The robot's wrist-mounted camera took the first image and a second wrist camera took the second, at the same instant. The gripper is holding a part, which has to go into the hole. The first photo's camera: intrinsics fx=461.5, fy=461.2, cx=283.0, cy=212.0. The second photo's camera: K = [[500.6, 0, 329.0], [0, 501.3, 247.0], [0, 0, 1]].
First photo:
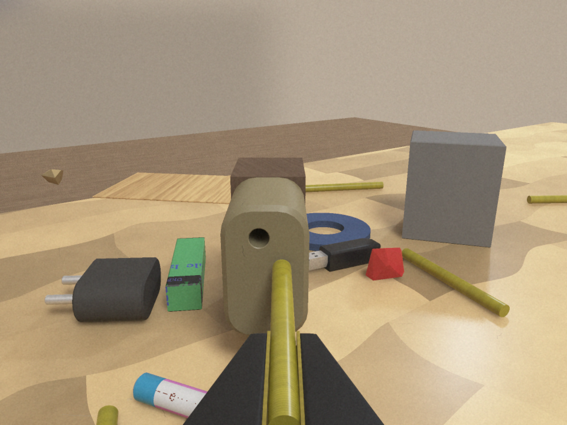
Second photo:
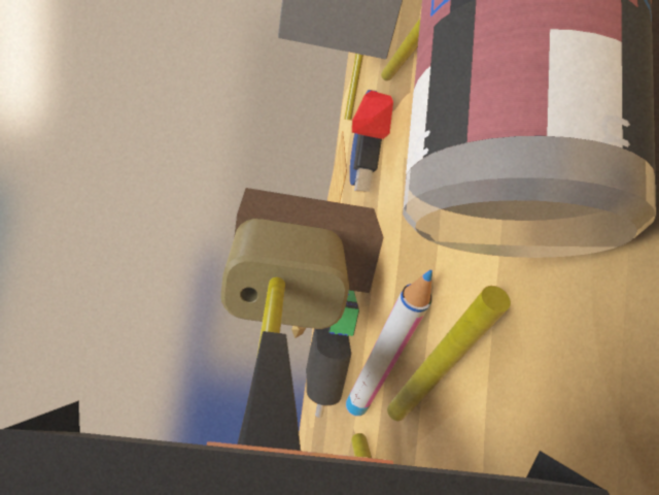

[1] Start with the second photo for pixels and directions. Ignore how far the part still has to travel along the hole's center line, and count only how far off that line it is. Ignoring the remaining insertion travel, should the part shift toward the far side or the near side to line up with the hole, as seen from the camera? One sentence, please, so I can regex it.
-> It should shift toward the far side.
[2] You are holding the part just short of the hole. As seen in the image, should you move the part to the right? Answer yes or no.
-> No
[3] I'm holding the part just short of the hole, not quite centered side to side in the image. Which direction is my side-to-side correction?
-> Leftward.
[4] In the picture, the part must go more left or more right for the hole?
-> More left
